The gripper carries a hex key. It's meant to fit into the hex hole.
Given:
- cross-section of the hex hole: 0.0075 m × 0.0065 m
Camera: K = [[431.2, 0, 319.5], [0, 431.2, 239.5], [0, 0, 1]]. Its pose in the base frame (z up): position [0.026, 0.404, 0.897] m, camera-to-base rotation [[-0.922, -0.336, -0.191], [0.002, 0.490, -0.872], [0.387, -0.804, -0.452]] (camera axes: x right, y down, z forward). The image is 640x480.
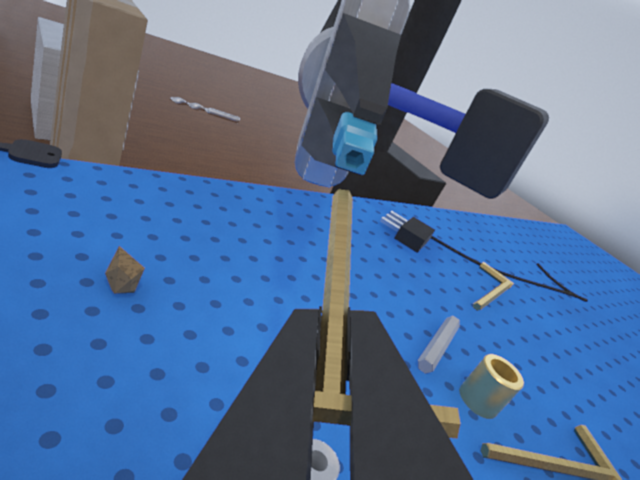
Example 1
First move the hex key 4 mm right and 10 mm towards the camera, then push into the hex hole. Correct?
Not yet. Tilt the hex key's tail end 3° towards the camera, pivoting on its tip. Turn it 12° clockwise, as seen from its tail end. Then make that move, and slide it straight in.

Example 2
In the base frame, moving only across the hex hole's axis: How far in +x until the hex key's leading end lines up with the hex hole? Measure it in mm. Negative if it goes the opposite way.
0

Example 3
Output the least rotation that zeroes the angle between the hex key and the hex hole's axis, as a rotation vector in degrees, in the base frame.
[3, 0, -1]

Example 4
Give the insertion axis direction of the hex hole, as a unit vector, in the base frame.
[0.00, -0.98, 0.18]

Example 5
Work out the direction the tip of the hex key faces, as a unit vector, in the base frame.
[0.01, -0.97, 0.22]

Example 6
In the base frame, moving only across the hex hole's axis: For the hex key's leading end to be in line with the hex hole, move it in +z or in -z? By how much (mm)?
10 mm +z
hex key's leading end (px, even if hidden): (342, 196)
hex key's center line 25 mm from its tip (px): (339, 245)
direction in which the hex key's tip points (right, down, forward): [0.08, -0.66, 0.75]
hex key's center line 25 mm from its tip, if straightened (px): (340, 242)
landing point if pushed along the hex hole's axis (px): (343, 182)
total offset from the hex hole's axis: 10 mm
